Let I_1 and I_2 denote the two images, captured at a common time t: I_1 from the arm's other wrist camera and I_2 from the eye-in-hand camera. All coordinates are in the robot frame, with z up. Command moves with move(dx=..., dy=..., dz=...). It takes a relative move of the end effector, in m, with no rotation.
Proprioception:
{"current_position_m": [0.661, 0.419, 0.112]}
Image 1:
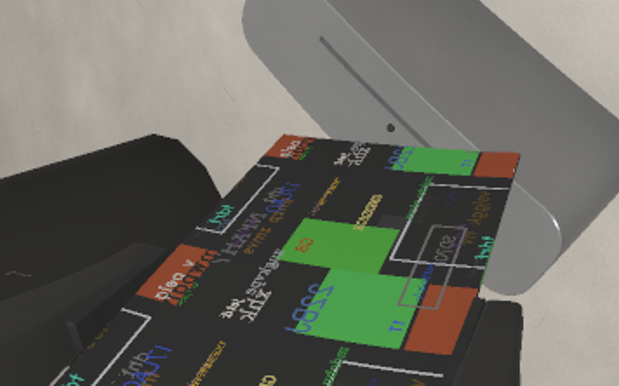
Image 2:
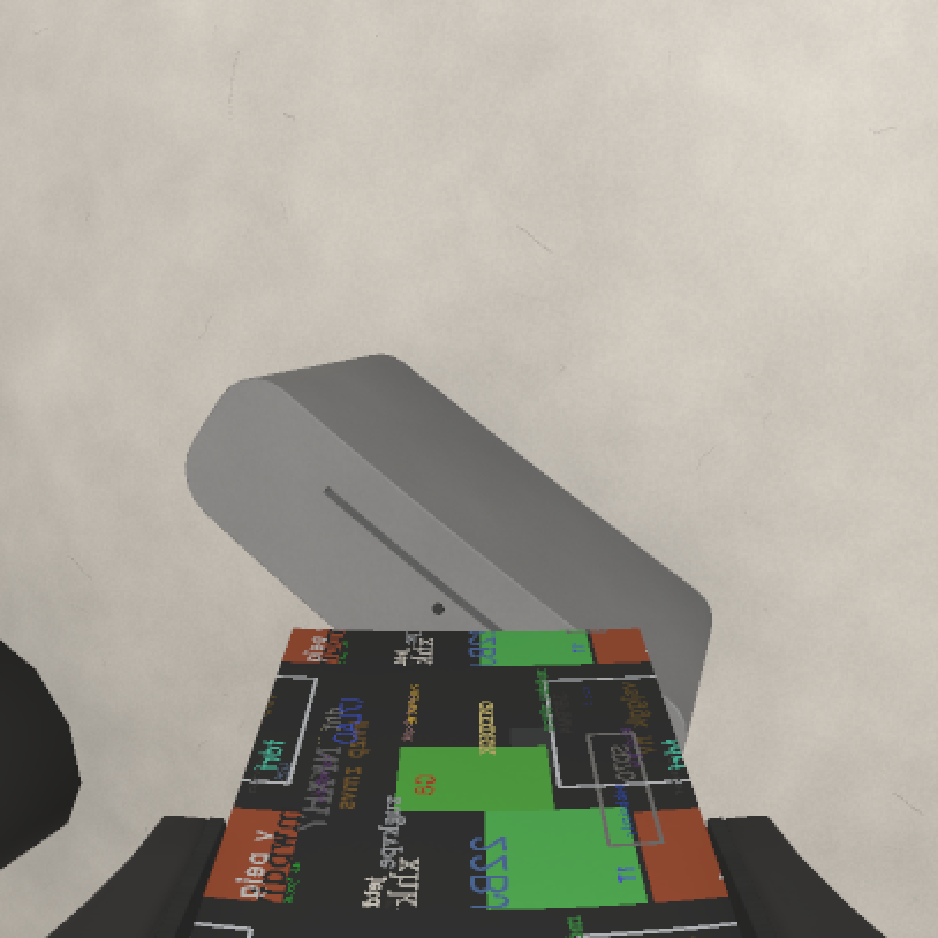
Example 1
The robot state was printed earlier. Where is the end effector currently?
[0.661, 0.419, 0.112]

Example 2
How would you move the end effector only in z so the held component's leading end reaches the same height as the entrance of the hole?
move(dx=0.000, dy=0.000, dz=-0.008)
